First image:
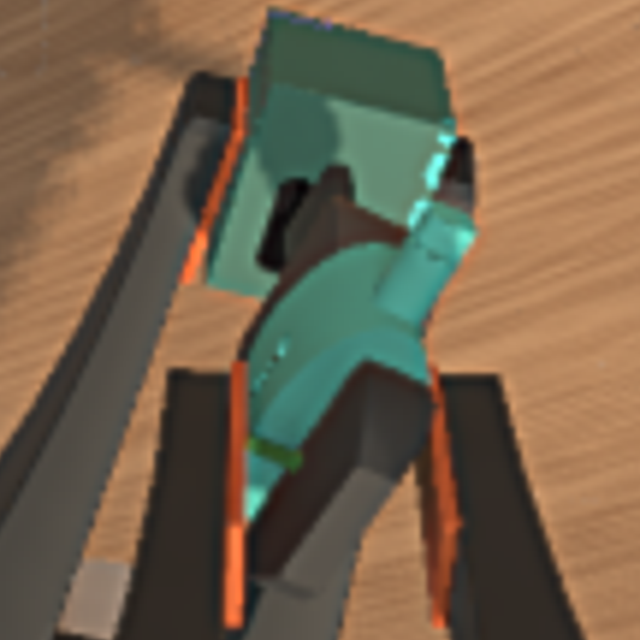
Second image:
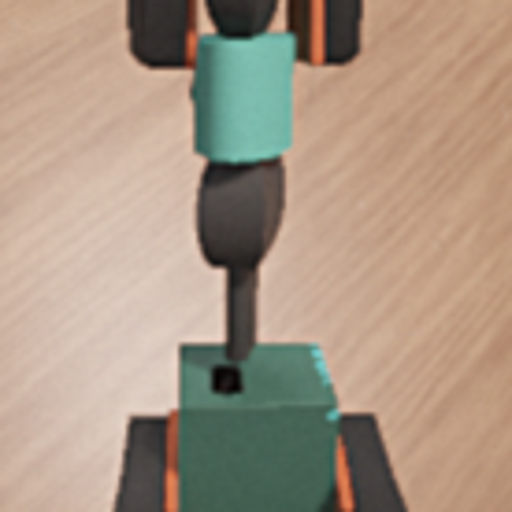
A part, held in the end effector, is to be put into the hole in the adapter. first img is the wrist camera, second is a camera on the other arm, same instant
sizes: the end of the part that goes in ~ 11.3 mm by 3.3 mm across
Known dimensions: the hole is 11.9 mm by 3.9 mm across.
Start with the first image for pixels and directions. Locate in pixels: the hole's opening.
(286, 226)
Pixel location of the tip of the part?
(319, 203)
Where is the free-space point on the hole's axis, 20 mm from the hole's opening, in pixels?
(288, 323)
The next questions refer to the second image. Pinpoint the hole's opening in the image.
(226, 379)
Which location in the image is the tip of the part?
(241, 349)
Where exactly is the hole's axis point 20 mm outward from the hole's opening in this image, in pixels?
(228, 235)
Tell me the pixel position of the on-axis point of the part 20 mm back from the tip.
(243, 208)
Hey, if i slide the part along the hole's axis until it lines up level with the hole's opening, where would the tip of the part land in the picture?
(240, 367)
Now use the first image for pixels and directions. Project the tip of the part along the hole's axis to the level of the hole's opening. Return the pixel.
(318, 192)
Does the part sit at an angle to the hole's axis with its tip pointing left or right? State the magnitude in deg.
0.0°
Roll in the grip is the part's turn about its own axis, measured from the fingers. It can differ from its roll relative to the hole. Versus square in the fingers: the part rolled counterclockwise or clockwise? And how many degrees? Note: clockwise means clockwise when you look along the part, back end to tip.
26.7° clockwise
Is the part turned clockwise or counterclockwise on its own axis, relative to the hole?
clockwise
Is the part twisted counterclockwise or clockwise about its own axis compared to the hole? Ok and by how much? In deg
12.2° clockwise
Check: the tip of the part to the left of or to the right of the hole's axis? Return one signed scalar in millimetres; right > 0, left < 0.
3.6
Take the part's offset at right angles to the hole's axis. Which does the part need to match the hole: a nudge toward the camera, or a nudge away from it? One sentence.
It needs a nudge away from the camera.
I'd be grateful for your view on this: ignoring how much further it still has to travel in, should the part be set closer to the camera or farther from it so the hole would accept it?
farther
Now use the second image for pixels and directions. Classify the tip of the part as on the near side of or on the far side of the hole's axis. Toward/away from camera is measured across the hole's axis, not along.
far side
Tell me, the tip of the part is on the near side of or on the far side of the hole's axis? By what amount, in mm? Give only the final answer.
5.0 mm to the far side
